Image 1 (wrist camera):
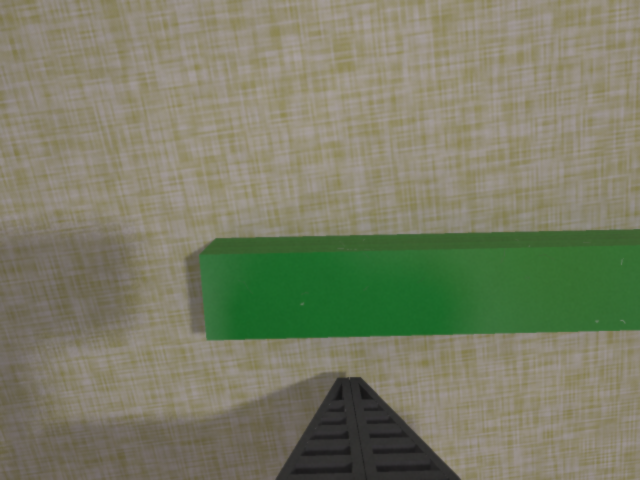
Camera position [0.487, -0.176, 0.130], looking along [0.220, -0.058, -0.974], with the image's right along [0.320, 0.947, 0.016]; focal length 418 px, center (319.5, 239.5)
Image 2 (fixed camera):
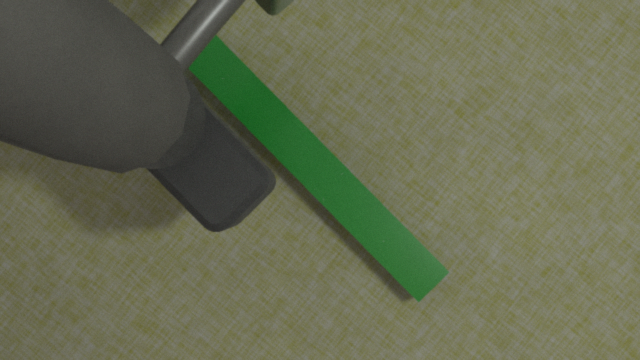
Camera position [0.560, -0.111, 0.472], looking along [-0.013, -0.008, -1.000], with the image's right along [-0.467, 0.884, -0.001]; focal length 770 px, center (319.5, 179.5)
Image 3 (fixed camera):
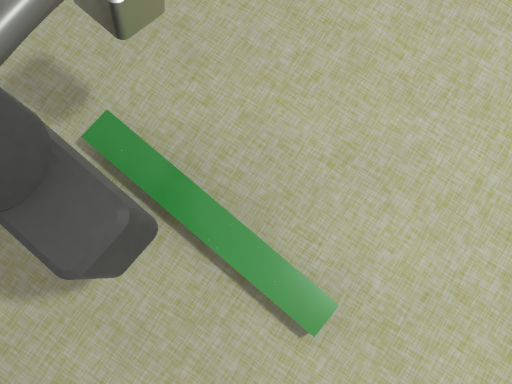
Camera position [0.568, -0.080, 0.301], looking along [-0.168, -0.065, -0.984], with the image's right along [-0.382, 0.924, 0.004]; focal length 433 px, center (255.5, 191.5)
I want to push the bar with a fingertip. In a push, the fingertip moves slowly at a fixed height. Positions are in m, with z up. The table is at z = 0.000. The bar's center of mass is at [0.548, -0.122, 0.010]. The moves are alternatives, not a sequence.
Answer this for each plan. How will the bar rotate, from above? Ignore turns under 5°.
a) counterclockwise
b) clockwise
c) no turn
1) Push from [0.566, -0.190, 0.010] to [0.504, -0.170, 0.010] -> b
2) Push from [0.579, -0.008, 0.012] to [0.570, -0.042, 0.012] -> c
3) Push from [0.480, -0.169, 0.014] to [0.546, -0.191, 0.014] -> a
